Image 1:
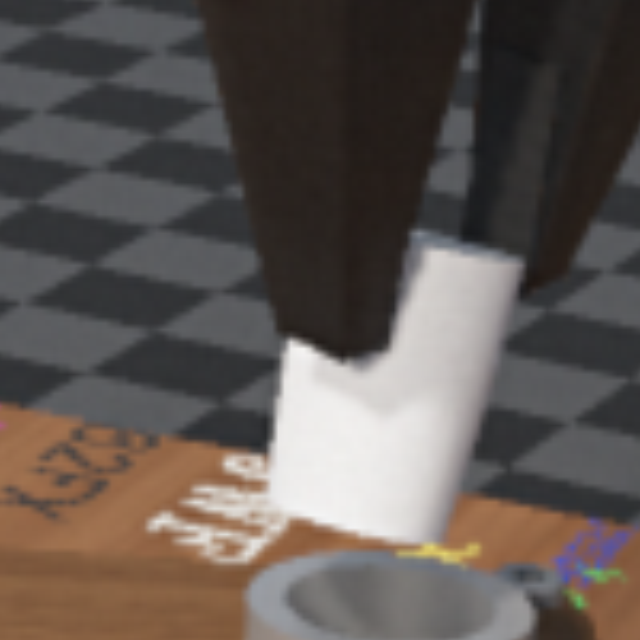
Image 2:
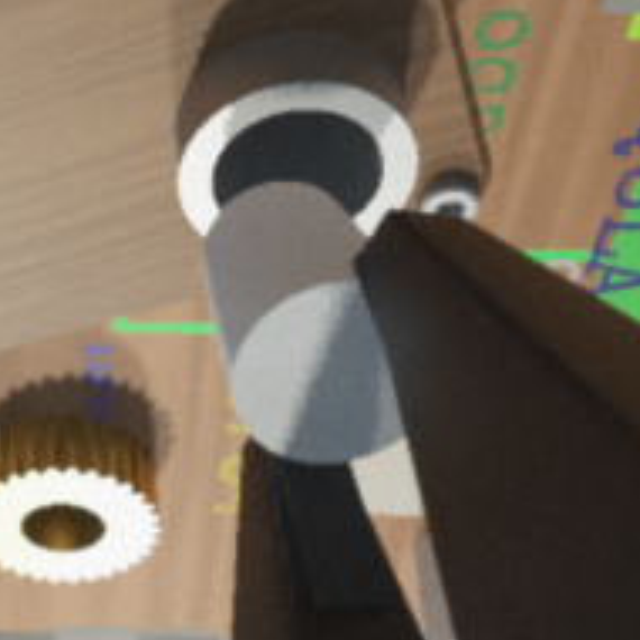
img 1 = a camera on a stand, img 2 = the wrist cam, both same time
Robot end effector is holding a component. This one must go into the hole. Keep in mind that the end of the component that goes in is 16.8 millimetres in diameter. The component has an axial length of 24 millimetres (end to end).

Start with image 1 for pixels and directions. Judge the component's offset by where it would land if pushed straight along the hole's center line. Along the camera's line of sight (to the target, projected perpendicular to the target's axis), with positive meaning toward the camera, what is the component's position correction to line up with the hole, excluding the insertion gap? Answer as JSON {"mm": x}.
{"mm": -1.9}
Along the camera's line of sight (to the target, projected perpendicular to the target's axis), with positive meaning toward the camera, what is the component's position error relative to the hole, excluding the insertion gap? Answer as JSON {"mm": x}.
{"mm": 1.9}
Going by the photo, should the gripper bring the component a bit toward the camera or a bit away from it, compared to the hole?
A bit away from the camera, 1.9 mm.
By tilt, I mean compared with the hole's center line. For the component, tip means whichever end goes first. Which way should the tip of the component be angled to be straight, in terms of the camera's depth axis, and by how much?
Away from the camera, 14°
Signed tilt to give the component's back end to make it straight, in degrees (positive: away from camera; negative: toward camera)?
-14°
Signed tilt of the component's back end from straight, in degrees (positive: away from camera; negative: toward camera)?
+14°
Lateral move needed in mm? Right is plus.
3.2 mm
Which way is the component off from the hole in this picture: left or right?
left
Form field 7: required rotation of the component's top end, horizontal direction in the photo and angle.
Left, 10°
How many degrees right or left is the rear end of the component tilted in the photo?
10° right.
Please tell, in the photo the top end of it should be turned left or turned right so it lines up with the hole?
left
